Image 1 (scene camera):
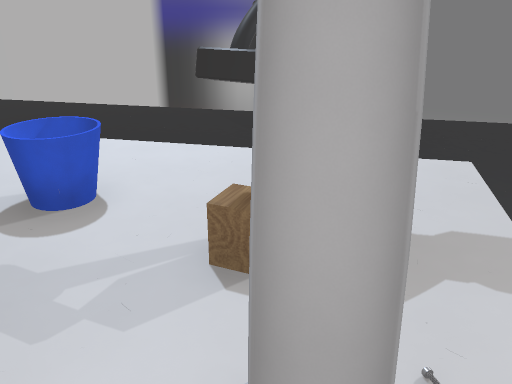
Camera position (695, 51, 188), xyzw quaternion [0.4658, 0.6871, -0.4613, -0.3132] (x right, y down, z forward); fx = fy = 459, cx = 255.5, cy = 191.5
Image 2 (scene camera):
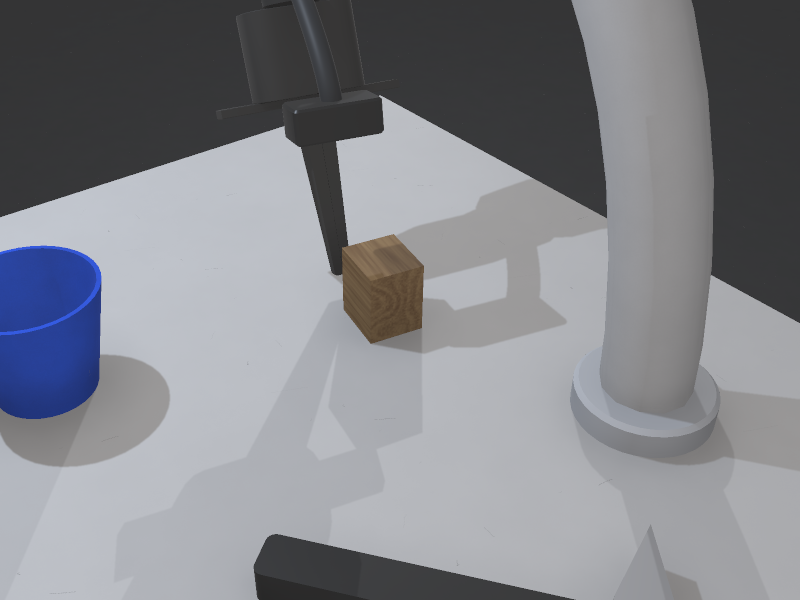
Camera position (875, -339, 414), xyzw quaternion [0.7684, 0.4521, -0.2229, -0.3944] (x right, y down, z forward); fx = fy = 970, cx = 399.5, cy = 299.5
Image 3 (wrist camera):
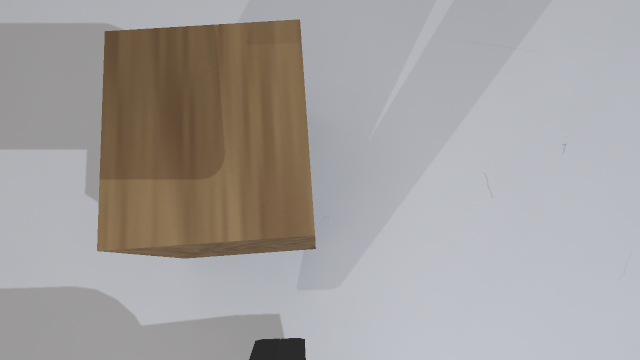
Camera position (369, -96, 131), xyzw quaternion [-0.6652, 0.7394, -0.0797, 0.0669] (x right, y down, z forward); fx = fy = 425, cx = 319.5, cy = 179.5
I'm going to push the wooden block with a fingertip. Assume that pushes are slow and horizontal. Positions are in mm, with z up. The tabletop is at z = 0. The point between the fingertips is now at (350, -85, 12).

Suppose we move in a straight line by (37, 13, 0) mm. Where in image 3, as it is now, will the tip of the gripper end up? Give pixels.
(223, 215)

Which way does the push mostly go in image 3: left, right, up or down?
up

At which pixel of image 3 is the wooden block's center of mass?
(231, 161)

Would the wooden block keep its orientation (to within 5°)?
No
